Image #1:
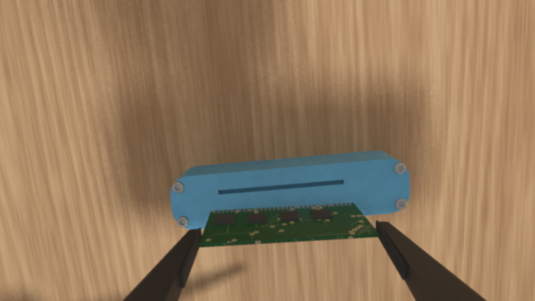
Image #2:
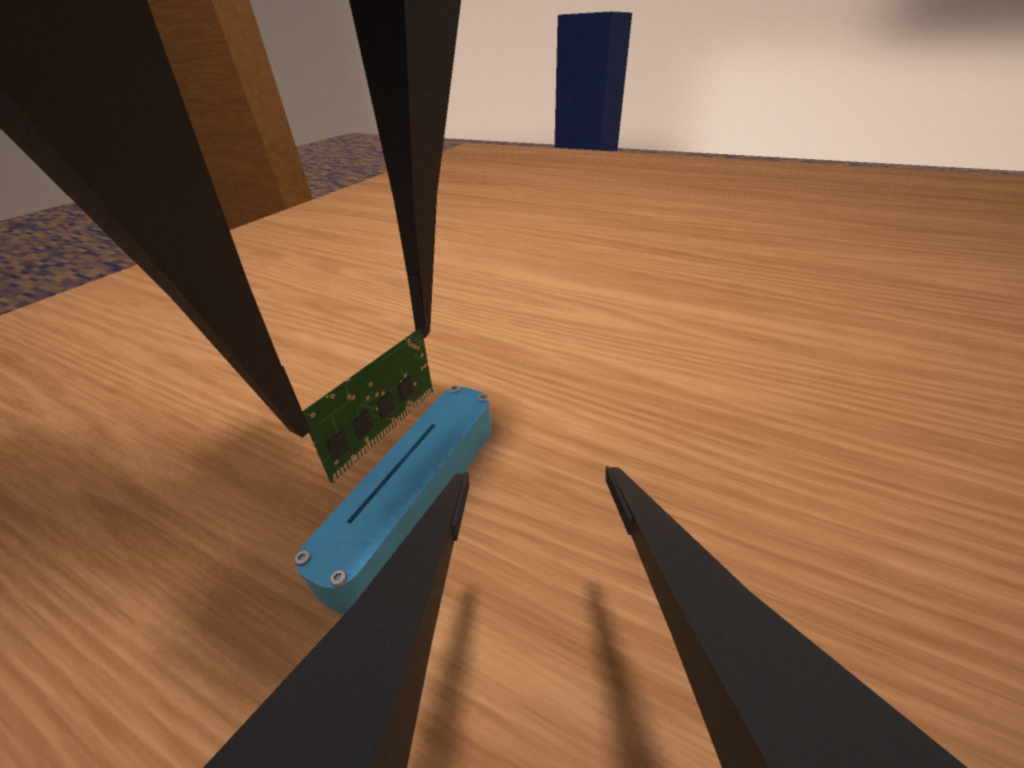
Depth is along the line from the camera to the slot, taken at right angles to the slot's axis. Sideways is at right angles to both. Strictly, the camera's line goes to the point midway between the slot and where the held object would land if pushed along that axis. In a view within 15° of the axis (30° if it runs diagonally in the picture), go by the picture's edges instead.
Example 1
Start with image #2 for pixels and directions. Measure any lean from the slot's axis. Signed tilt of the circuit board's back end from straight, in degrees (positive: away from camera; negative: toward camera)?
+2°
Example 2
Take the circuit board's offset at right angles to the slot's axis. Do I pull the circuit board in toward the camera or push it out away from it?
Push it out away from the camera, 1.9 mm.
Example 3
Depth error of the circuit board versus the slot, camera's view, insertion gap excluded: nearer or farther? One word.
nearer
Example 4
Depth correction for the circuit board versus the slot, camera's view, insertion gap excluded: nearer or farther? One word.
farther
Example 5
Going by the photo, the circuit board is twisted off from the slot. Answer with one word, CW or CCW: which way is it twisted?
CW
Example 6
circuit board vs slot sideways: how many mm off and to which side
1.5 mm, right
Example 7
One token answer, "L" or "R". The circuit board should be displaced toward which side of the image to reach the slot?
L
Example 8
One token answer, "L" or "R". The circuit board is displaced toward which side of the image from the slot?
R
